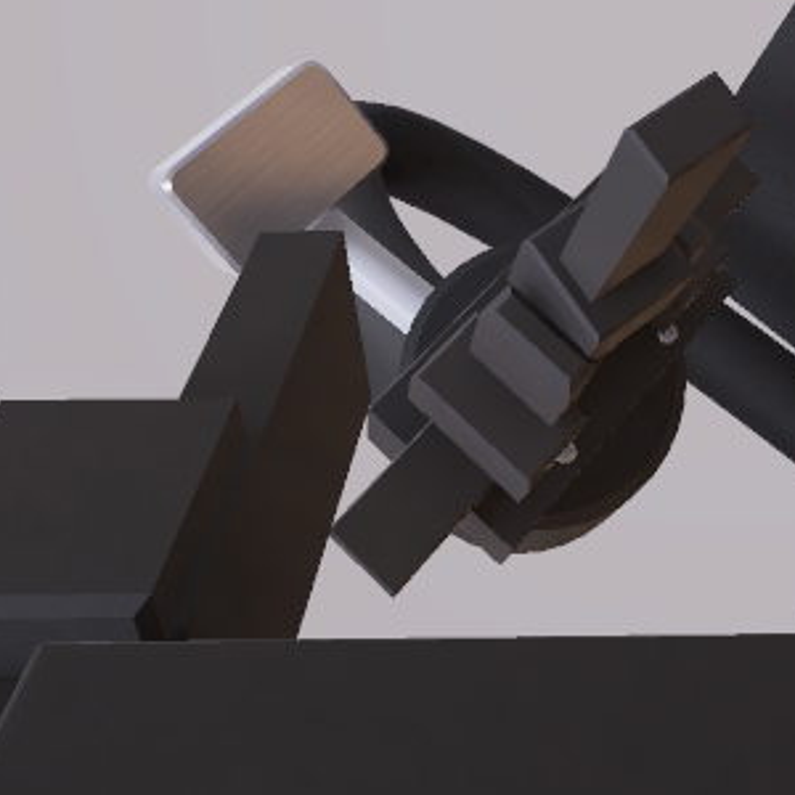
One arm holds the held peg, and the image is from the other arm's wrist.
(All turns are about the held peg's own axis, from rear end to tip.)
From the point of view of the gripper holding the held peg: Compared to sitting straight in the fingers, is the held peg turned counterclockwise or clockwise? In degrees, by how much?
12° counterclockwise
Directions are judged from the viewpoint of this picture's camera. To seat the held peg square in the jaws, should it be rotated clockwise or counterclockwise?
counterclockwise
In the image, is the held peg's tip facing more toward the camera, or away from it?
toward
